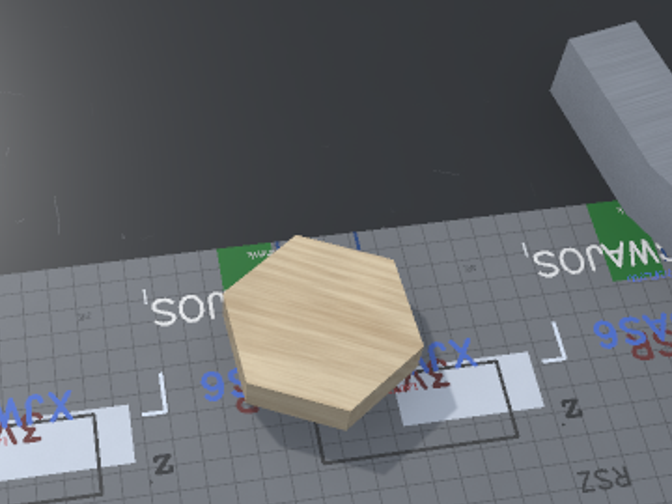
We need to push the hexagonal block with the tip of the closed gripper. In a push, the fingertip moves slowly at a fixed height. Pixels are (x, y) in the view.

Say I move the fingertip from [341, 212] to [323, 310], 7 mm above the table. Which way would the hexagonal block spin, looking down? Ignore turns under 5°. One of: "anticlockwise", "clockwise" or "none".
none

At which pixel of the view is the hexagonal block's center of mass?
[320, 330]
